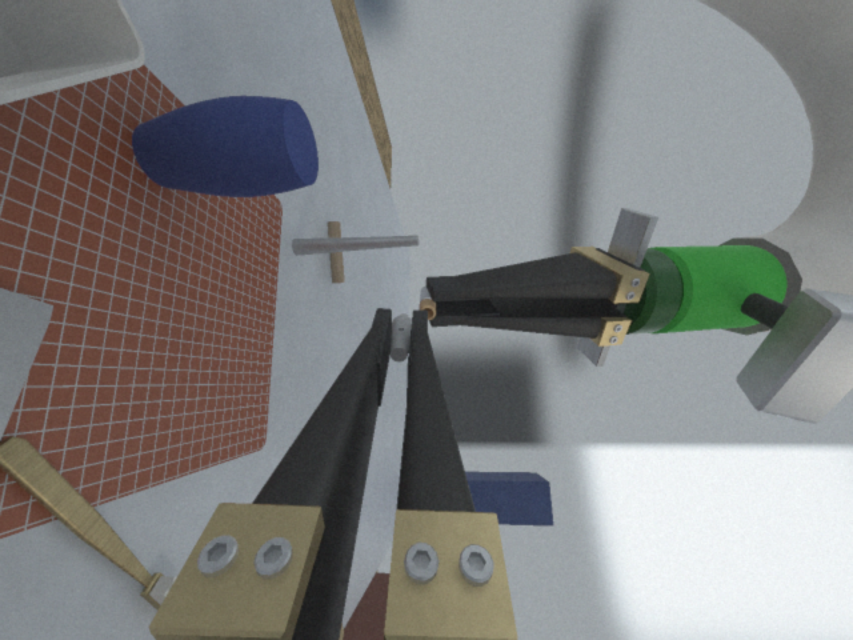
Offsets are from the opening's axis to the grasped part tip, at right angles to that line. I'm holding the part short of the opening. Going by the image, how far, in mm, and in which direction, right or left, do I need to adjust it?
11.9 mm, right
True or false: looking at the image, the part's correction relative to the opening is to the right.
True
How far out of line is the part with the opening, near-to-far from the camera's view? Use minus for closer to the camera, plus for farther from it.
-2.4 mm
